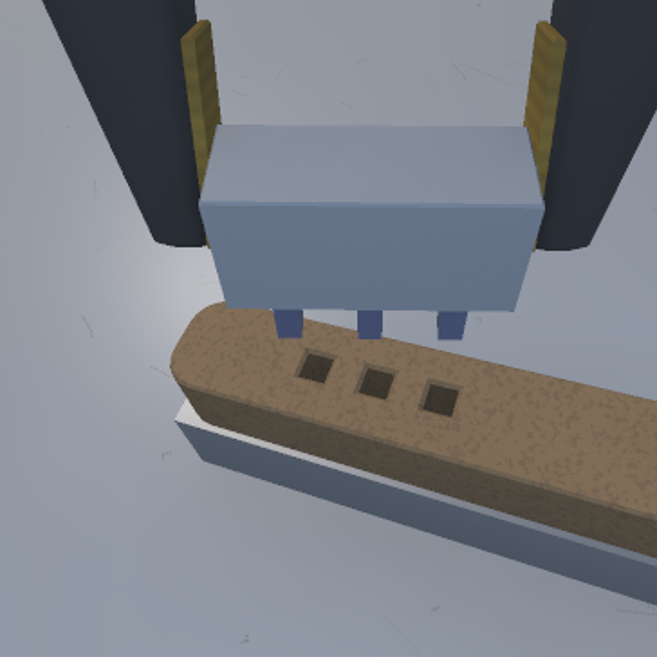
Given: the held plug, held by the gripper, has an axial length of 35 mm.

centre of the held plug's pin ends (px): [370, 328]
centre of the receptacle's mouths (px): [376, 381]
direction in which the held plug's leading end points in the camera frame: [0.01, 0.64, 0.77]
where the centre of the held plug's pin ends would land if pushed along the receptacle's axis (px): [383, 401]

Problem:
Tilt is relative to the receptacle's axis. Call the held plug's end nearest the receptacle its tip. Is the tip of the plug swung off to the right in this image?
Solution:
No.

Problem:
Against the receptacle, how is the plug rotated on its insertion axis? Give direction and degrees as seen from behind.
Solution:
Anticlockwise 18°

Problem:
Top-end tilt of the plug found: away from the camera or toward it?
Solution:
The top end is tilted 2° toward the camera.

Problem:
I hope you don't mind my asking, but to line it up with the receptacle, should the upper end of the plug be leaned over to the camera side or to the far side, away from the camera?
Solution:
Far side

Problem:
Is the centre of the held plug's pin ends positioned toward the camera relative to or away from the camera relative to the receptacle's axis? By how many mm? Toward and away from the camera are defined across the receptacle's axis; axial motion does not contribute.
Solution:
4 mm toward

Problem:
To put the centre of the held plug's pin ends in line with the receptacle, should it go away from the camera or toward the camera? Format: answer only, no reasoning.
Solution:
away
